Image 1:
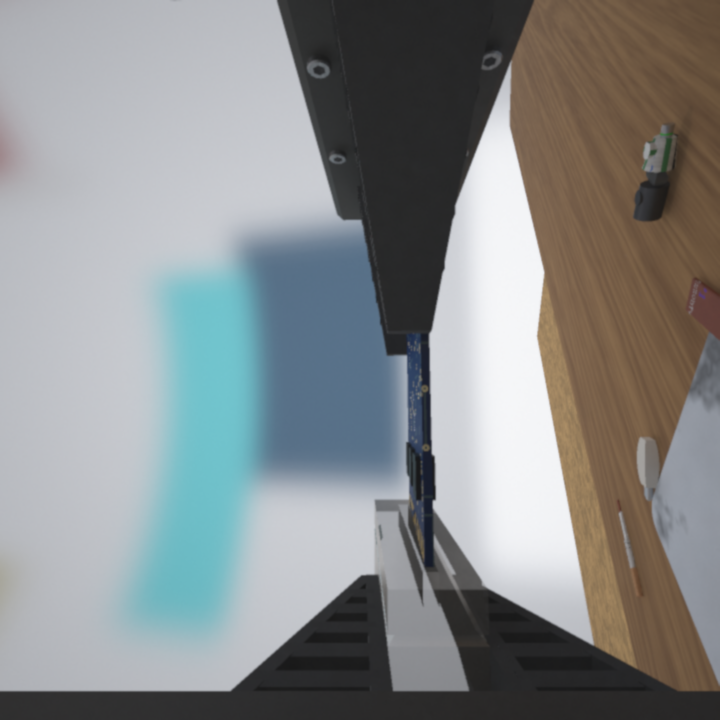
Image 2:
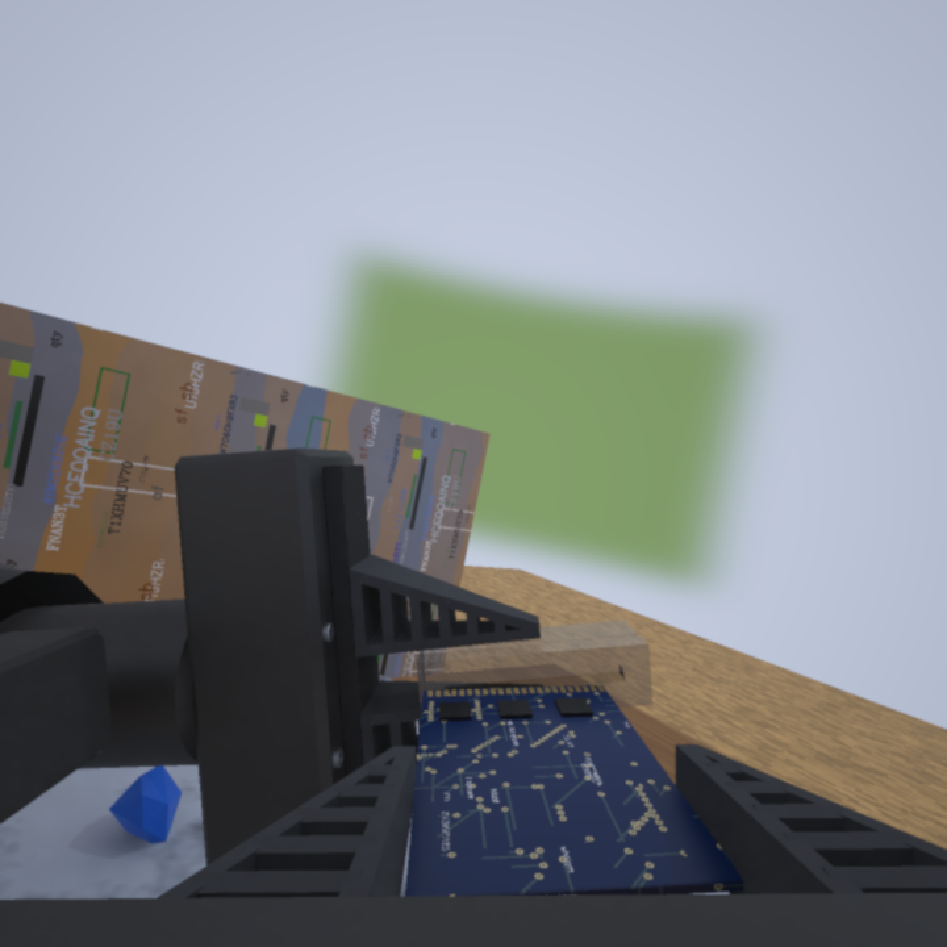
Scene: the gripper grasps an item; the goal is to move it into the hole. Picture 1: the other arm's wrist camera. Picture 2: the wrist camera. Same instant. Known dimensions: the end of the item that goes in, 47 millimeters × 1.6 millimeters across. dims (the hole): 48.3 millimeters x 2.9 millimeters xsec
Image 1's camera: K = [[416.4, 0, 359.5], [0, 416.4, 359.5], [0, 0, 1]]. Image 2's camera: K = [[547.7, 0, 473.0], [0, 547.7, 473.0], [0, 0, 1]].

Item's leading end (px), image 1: (418, 528)
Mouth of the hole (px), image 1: (413, 530)
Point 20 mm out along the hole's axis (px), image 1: (412, 444)
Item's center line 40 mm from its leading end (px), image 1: (415, 350)
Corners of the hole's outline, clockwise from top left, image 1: (398, 504), (407, 504), (438, 572), (422, 572)
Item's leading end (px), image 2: (513, 690)
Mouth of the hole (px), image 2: (535, 683)
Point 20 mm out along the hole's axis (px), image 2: (548, 718)
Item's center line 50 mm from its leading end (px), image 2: (551, 811)
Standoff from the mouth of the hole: 2.2 mm
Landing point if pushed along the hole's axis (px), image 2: (512, 687)
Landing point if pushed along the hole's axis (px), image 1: (418, 538)
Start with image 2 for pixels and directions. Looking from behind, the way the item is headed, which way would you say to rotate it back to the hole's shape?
Counterclockwise.
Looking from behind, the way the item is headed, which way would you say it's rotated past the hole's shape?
Clockwise.
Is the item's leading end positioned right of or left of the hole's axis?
Left
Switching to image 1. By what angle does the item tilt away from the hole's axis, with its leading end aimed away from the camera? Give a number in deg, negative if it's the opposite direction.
-2
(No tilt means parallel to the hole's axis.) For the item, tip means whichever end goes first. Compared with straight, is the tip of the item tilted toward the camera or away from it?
The tip is tilted 2° toward the camera.
